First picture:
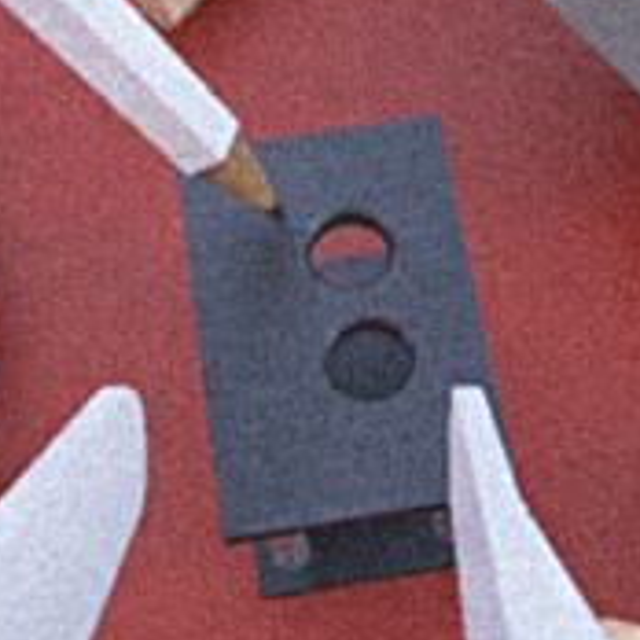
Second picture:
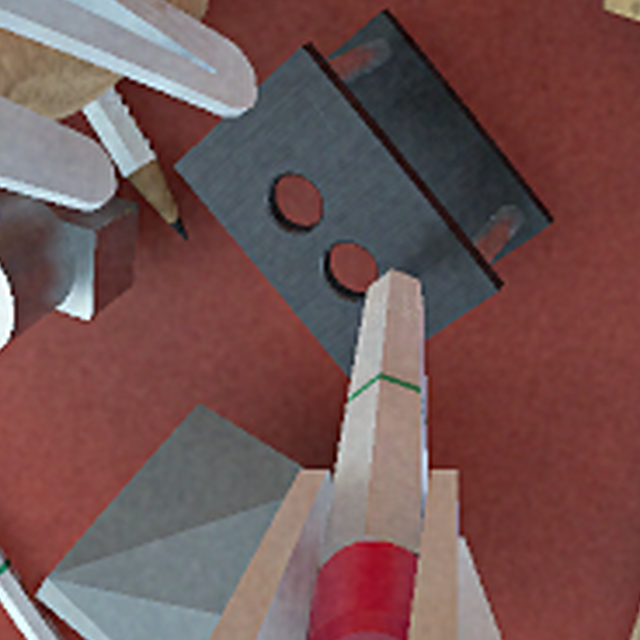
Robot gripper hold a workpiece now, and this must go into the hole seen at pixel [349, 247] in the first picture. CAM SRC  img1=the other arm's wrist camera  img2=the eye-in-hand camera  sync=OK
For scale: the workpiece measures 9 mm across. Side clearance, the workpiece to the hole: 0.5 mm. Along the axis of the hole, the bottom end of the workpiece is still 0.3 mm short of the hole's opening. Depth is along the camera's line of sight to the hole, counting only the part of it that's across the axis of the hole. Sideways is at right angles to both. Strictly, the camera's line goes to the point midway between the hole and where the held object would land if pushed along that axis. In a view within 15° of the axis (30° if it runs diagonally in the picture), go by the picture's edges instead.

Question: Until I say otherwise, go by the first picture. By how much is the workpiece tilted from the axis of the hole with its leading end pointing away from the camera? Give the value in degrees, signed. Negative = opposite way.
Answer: -5
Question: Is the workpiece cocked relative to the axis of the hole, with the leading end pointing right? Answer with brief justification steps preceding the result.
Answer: Leading end at (284, 219)
30 mm back along its center line: (138, 74)
If it were straight, that would be at (251, 61)
The difference has a component of 115.9 px left
At about 10.15 px/mm, that's 115.9 / 10.15 = 11.4 mm
Its back end leans asin(11.4 / 30) = 22° that way, so its leading end points right
So: Yes
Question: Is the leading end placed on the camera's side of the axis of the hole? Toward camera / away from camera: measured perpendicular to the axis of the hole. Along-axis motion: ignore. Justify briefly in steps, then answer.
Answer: The first picture: leading end at (284, 219), hole at (349, 247)
The second picture: leading end at (398, 273), hole at (349, 271)
Let g be the gap along the axis, d the offset away from the first picture's camera, and s the offset to the right in the first picture
s ≈ -7.4 mm
In the first picture it looks 4.2 mm out along the axis: 0.48 g + 0.87 d + 0.05 s = 4.2
In the second picture it looks 5.7 mm across the axis (down is positive): 1.0 d - 0.09 s = 5.7
Solving: g = 0.4 mm, d = 5.0 mm
So: No
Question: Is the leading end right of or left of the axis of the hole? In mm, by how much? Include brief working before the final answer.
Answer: Leading end at (284, 219), hole at (349, 247)
Gap along the axis ≈ 0.3 mm
Pushed straight in, it lands at (284, 220)
Its miss has a component of 60.4 px left
Scale that way ≈ 8.14 px/mm
Offset = 60.4 / 8.14 = 7.4 mm
So: 7.4 mm left
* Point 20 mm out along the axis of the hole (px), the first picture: (340, 154)
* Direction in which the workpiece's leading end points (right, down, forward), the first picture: [0.41, 0.30, 0.86]
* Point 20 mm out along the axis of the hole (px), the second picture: (298, 319)
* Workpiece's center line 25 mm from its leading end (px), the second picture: (395, 308)
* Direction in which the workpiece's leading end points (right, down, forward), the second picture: [-0.05, -0.43, 0.90]
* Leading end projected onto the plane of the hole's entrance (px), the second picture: (398, 272)
